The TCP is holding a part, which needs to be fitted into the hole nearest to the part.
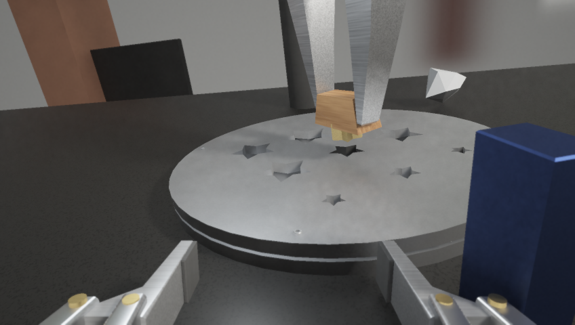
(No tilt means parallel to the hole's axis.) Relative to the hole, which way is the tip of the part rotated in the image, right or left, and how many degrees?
Right, 3 degrees
